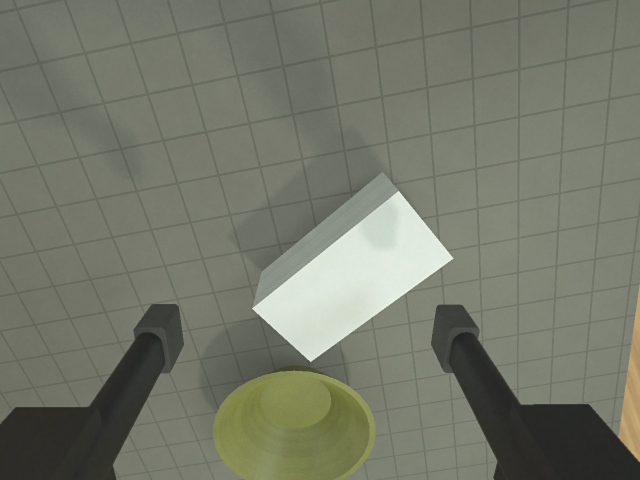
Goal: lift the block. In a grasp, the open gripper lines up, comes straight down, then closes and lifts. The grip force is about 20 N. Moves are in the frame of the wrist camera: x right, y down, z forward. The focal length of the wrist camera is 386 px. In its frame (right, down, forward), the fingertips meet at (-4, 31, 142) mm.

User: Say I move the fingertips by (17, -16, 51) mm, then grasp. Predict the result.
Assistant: It's held firmly, and lifts cleanly.

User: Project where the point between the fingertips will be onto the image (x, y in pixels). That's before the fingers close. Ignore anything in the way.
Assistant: (345, 271)
